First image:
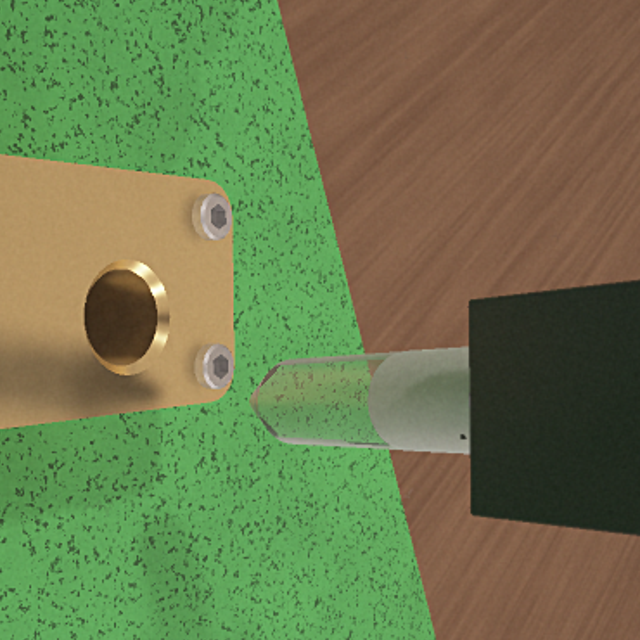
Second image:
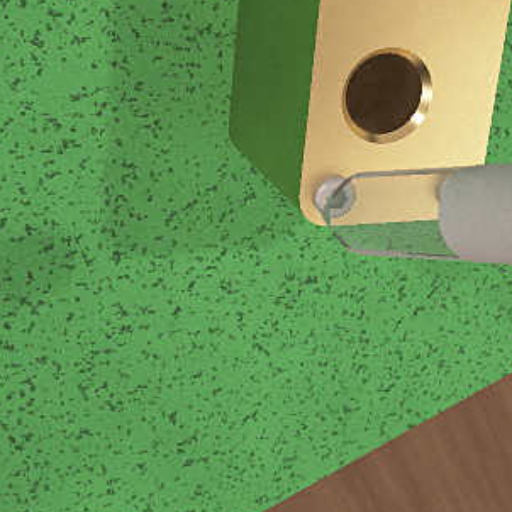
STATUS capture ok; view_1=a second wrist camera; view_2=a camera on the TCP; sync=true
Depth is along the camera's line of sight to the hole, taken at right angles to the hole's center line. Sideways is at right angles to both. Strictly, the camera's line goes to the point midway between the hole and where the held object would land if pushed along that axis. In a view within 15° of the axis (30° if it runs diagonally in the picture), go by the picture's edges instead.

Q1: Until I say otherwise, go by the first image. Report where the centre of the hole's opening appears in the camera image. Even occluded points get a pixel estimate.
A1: [128, 317]
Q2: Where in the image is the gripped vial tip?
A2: [258, 401]
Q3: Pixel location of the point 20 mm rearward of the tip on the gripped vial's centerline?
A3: [331, 401]
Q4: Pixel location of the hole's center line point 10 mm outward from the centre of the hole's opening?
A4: [182, 319]
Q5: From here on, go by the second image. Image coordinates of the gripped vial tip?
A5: [329, 213]
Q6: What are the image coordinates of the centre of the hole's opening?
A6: [387, 96]
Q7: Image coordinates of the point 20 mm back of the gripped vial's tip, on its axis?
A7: [402, 213]
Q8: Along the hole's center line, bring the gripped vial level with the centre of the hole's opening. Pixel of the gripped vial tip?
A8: [304, 189]
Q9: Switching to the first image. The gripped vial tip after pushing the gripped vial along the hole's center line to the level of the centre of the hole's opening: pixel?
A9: [206, 397]
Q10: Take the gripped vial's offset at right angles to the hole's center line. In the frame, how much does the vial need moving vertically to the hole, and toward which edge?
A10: 10.9 mm, toward the top edge
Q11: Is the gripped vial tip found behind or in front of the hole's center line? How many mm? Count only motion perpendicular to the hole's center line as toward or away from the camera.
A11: Behind, 16.5 mm
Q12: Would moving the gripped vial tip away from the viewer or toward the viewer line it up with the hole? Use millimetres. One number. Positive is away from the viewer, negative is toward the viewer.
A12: -16.5
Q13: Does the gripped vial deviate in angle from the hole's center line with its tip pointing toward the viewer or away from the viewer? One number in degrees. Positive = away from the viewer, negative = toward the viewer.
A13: 22
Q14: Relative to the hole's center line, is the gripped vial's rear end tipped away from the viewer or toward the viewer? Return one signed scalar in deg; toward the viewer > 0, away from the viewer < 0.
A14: 22
